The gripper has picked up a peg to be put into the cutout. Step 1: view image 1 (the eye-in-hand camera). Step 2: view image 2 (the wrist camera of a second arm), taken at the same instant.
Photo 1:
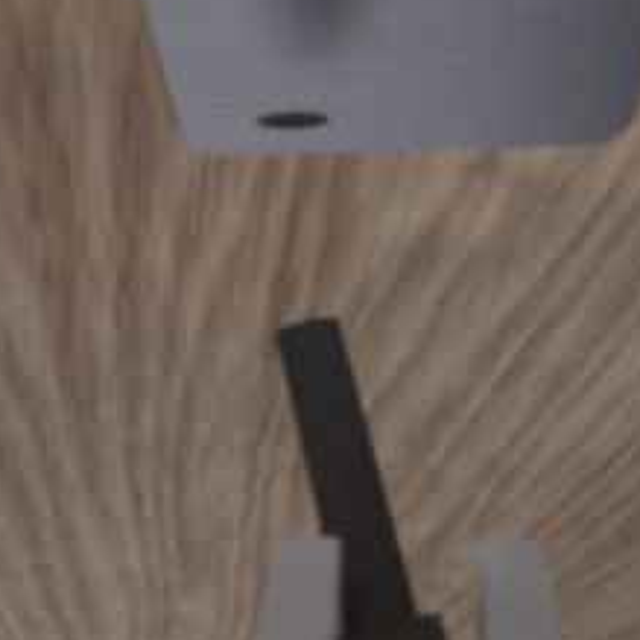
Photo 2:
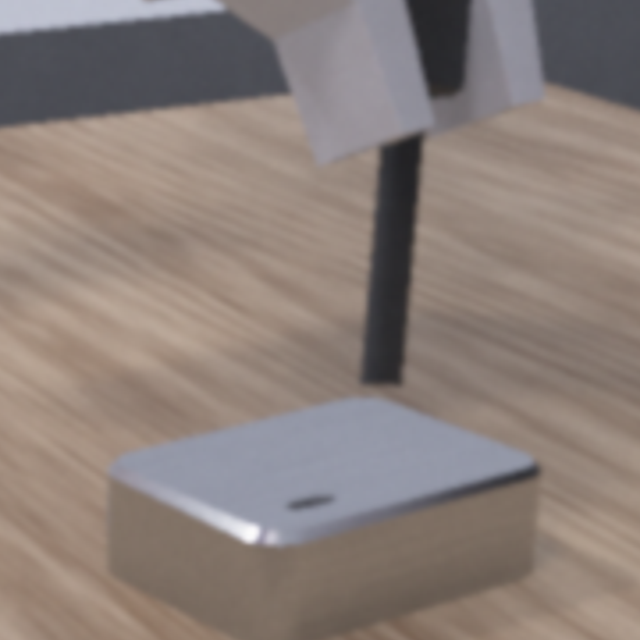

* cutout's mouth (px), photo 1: (292,120)
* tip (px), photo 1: (306,325)
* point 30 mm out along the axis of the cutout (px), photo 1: (288,388)
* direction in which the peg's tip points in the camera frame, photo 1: [-0.26, -0.73, 0.63]
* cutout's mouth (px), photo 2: (310,502)
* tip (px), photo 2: (381,385)
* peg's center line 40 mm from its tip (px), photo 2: (409,59)
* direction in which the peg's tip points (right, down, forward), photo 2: [-0.05, 0.98, 0.19]
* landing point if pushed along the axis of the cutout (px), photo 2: (372,525)
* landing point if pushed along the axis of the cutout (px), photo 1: (307,172)
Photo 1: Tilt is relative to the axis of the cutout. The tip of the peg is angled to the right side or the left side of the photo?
It is angled to the left side.
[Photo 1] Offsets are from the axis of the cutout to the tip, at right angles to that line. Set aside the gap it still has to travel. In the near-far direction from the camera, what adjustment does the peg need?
Move it nearer the camera.
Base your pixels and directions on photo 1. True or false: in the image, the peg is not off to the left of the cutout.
True
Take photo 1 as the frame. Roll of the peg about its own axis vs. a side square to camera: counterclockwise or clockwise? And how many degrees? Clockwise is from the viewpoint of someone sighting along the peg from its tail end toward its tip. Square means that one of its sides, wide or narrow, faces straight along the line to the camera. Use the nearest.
clockwise, 3 degrees
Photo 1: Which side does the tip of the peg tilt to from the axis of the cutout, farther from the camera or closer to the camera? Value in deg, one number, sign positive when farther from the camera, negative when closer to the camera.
13
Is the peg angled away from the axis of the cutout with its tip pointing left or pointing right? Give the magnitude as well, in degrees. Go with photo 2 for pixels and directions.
left, 1 degree
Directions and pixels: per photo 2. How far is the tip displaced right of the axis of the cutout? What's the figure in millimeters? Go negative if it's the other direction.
8.1
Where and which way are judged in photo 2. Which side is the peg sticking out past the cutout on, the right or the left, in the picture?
right
